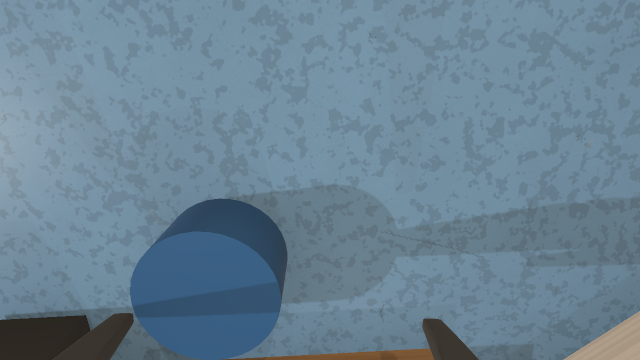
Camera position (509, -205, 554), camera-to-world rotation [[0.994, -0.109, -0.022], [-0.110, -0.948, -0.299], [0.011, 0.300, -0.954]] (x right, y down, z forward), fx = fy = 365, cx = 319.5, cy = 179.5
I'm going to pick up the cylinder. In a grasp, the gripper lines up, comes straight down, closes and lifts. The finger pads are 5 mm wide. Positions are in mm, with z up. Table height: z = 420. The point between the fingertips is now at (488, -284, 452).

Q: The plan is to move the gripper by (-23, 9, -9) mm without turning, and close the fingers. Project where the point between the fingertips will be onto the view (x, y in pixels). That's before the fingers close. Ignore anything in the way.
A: (211, 289)

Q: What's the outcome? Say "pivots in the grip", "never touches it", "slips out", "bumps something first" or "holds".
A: holds

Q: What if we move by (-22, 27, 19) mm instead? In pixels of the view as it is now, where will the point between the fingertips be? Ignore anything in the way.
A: (171, 292)

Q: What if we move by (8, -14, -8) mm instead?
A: (308, 335)

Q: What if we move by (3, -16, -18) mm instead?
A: (297, 321)

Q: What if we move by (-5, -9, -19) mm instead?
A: (274, 309)

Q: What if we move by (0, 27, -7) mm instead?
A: (269, 238)

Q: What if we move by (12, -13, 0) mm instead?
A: (319, 348)
